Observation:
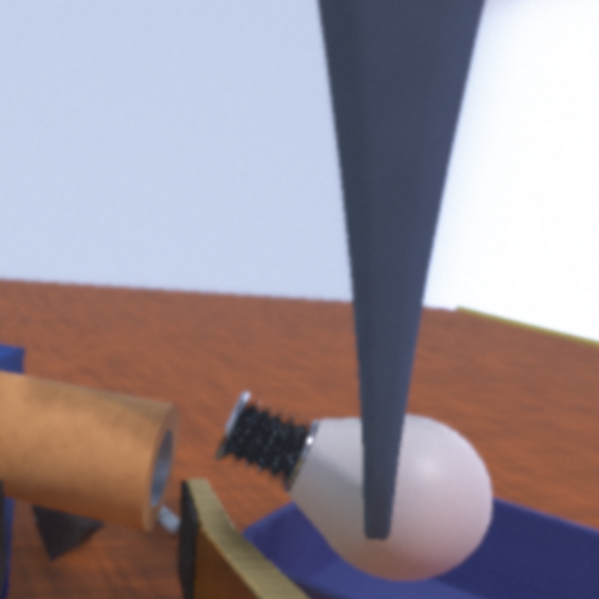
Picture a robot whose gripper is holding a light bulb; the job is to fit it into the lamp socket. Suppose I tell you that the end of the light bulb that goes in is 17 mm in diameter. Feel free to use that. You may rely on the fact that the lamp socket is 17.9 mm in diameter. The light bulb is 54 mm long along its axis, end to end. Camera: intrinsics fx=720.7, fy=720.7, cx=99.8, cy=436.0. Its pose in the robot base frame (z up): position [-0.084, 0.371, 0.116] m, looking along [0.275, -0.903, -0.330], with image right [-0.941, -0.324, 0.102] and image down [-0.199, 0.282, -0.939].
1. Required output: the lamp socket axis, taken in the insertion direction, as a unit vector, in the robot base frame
[1.00, 0.00, 0.00]

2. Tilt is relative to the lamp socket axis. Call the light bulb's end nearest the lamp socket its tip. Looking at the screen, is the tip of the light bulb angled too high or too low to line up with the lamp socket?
Too high

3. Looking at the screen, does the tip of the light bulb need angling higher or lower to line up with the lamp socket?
Lower

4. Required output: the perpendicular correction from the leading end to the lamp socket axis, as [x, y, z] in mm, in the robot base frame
[0.0, 0.2, -12.9]

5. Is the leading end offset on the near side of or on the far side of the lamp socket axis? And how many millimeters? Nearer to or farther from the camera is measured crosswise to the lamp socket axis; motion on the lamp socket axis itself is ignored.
Unclear from this view: somewhere between 6 mm to the near side and 6 mm to the far side. A closer look or another angle would help.

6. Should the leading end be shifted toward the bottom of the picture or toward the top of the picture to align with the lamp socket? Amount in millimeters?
down, 12 mm
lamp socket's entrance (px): [162, 468]
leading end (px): [228, 425]
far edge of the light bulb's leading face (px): [229, 426]
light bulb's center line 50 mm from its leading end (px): [458, 522]
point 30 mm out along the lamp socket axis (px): [296, 497]
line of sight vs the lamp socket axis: 79°
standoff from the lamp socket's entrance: 13 mm
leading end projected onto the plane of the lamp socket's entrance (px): [169, 414]
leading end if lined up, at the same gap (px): [219, 480]
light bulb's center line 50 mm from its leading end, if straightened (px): [479, 474]
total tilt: 12°
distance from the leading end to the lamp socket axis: 13 mm
